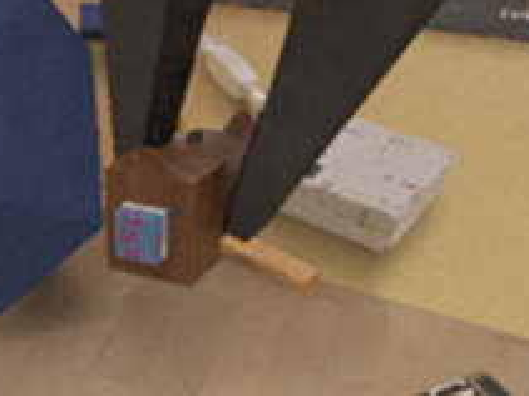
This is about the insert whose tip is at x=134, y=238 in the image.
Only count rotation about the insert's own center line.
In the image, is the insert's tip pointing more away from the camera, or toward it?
Toward
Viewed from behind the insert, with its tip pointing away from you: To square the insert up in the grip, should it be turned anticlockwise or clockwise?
Anticlockwise
